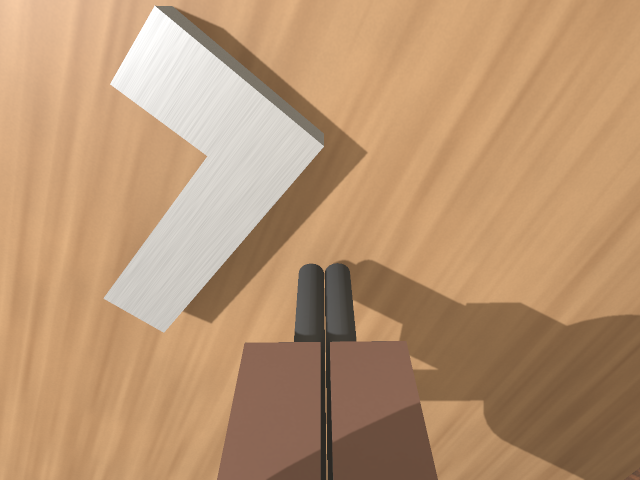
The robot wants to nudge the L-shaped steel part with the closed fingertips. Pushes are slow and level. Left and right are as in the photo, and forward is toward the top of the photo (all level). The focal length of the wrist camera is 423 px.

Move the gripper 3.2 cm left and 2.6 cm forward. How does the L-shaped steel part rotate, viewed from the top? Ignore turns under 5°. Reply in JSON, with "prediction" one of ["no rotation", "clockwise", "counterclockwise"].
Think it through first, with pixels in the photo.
The push goes from [324, 277] to [219, 204].
In the photo, it goes mostly left.
The center of mass is at [204, 189].
The push's line passes through the center of mass.
Pushing left, through the center of mass, slides it with almost no turn.
Answer: {"prediction": "no rotation"}

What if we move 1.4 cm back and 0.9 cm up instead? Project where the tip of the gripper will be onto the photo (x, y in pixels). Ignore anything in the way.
[324, 328]

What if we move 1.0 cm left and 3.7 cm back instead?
[297, 361]

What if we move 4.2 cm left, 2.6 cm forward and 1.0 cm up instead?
[175, 219]

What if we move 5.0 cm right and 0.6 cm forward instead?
[479, 261]

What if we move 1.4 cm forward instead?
[323, 240]
